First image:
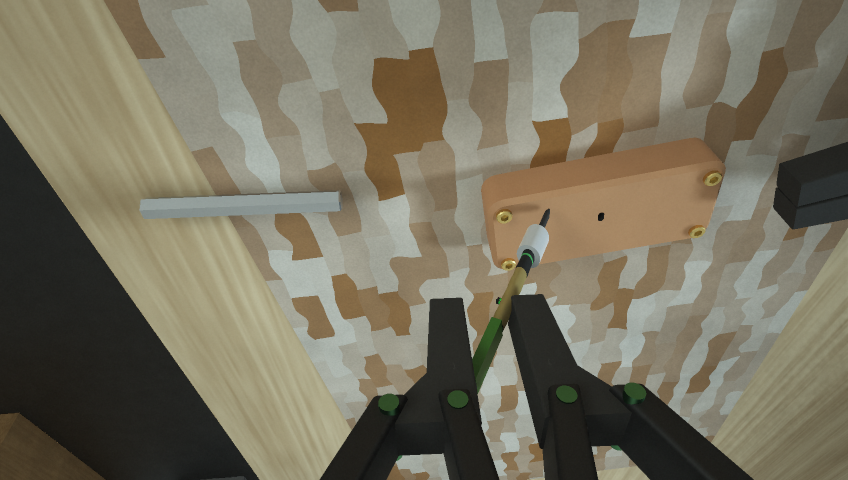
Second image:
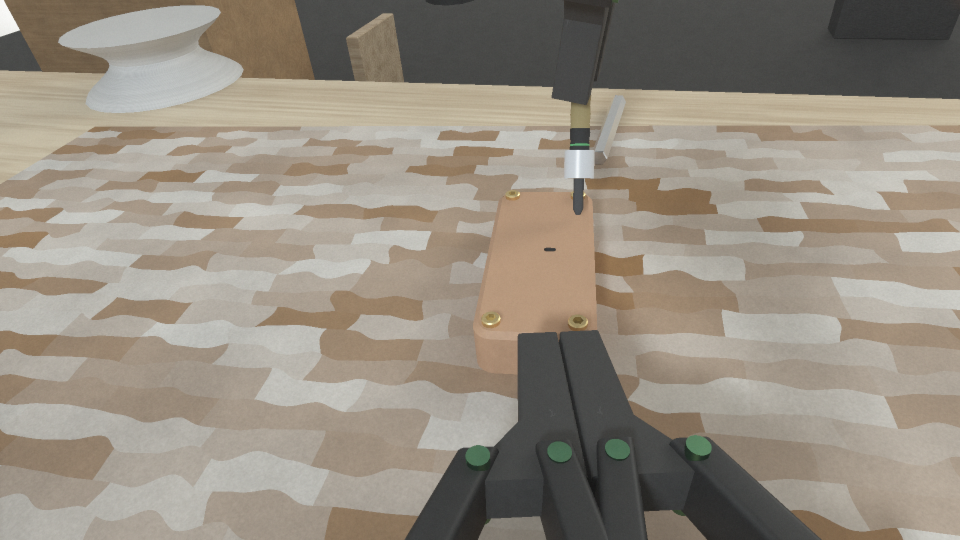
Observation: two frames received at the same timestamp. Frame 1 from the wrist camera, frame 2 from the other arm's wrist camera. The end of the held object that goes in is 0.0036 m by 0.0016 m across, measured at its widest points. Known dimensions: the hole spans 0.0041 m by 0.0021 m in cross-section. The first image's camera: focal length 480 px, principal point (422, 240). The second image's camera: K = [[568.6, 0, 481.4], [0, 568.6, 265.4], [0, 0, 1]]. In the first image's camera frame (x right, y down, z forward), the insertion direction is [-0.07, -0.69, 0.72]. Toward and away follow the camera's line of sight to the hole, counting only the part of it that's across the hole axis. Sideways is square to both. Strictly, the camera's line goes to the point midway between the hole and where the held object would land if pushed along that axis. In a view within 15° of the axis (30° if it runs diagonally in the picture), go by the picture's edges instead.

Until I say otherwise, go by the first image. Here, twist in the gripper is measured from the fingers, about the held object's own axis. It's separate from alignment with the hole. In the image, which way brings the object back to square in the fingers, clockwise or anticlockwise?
clockwise
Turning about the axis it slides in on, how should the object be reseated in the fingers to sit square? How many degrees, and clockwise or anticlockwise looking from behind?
9 degrees clockwise
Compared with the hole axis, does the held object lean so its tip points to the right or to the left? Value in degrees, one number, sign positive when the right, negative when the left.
29
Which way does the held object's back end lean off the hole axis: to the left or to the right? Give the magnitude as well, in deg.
29° left
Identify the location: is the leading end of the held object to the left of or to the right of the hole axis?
left
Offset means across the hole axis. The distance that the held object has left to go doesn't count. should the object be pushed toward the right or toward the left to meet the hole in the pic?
toward the right
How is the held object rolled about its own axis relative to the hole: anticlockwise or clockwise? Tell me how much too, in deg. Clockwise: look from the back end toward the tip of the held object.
2° clockwise
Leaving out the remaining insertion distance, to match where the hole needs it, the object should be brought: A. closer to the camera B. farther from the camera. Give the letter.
B
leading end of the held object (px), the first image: (548, 210)
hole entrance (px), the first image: (601, 216)
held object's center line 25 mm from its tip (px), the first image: (525, 262)
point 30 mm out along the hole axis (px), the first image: (633, 280)
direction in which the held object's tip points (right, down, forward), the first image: [0.44, -0.68, 0.58]
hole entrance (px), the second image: (549, 249)
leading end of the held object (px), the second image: (577, 214)
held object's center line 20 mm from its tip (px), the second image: (579, 157)
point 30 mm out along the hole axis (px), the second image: (549, 169)
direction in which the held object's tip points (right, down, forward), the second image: [0.00, 0.99, 0.13]
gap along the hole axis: 1.8 mm
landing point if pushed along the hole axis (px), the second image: (577, 219)
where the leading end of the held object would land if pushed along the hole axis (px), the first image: (547, 207)
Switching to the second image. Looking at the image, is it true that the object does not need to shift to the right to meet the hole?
Yes
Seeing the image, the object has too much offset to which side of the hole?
The right
